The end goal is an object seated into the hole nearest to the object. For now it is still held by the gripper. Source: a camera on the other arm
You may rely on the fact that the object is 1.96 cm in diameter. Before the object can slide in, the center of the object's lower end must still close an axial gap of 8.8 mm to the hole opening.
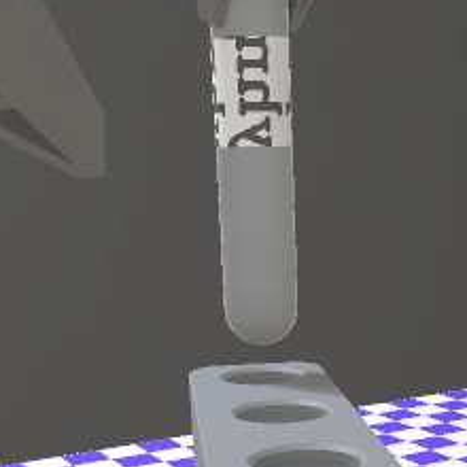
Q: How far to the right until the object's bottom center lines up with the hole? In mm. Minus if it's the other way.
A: 0.0

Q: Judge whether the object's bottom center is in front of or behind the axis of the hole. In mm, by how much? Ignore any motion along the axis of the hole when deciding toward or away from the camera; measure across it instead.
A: Can't tell exactly from this view: somewhere between 9.0 mm in front and 3.0 mm behind. I'd look again from closer, or from another side.

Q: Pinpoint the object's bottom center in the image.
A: (262, 343)

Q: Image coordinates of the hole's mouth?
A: (263, 375)

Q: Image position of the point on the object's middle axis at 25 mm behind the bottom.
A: (258, 250)

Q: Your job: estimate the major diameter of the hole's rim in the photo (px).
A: 80

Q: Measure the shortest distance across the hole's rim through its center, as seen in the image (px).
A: 16

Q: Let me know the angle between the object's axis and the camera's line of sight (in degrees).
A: 80

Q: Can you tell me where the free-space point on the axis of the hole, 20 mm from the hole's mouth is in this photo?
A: (260, 302)

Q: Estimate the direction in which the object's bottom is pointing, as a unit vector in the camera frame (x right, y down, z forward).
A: [0.02, 0.96, 0.29]

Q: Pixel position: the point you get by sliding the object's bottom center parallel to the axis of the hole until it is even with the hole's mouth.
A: (263, 375)

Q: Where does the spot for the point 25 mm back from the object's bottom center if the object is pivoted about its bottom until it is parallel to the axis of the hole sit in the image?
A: (258, 250)
